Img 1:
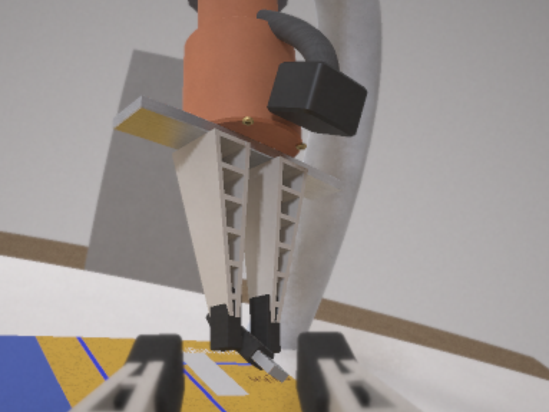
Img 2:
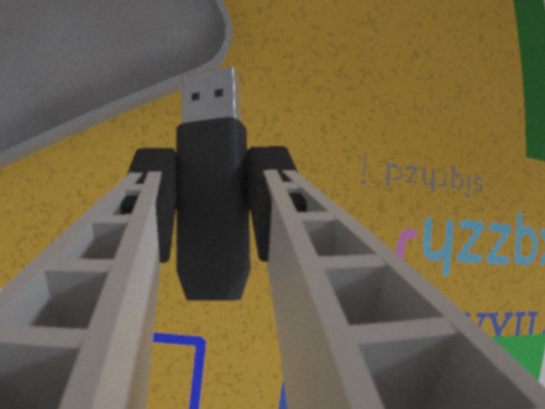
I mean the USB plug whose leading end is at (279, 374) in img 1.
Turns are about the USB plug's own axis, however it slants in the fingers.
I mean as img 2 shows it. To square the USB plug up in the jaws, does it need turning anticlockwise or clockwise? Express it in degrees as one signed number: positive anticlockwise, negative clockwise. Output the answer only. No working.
-20
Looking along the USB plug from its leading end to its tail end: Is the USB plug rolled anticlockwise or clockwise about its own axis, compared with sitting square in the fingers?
clockwise
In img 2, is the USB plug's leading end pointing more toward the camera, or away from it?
away
